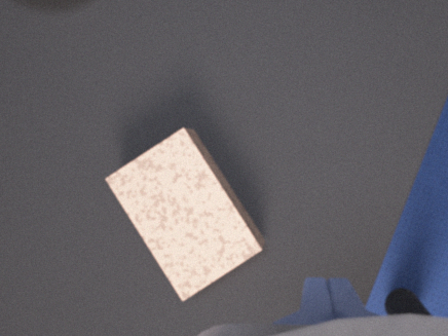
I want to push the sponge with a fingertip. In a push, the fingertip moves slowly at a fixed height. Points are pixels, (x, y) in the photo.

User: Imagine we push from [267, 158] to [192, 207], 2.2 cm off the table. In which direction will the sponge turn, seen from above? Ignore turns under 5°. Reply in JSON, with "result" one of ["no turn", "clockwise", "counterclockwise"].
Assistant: {"result": "no turn"}
